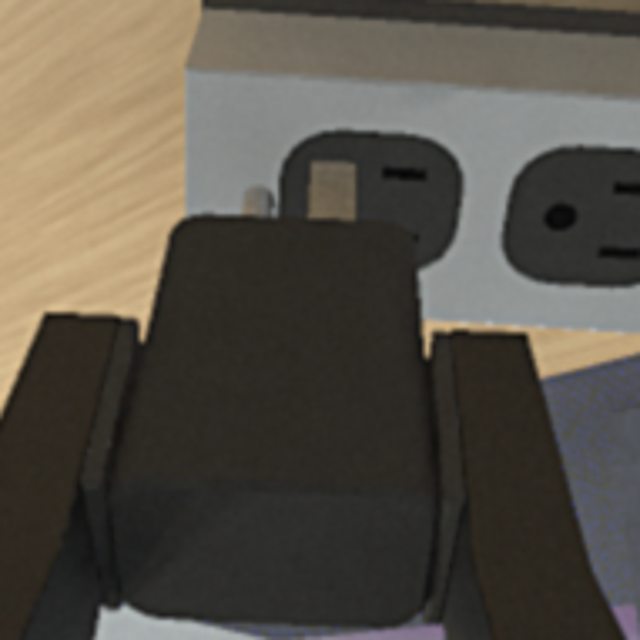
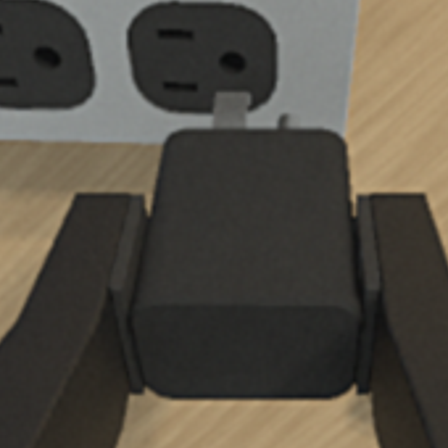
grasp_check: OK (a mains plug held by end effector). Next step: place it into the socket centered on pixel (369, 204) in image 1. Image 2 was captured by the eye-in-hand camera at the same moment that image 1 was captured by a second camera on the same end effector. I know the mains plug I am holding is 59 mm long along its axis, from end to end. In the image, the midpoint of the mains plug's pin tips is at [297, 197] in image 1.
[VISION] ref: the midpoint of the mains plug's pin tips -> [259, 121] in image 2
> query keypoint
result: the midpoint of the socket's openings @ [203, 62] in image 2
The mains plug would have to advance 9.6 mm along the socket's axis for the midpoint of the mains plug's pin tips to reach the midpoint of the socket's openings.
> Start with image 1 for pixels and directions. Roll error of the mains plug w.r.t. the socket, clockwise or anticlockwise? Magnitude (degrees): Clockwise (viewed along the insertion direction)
anticlockwise, 2°
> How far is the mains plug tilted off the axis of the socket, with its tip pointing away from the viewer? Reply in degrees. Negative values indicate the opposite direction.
-5
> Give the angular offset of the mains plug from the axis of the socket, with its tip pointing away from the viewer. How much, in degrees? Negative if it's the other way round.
-5
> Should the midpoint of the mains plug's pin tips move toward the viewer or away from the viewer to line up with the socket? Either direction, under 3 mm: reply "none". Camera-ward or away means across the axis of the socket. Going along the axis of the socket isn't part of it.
away
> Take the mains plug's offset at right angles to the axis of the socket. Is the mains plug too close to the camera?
Yes.
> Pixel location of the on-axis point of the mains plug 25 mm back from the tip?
[289, 317]
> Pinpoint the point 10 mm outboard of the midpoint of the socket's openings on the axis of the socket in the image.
[370, 241]
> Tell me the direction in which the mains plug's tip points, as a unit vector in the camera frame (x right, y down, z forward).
[0.03, -0.53, 0.85]
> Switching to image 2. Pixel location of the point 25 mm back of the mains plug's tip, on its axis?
[255, 202]
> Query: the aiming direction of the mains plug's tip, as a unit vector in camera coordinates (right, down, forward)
[0.00, -0.69, 0.73]
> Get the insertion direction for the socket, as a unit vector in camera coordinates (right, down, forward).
[0.00, -0.75, 0.67]
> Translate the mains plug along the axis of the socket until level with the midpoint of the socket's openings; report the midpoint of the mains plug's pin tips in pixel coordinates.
[261, 91]
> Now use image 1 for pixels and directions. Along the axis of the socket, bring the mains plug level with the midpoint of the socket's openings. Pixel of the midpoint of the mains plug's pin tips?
[300, 164]
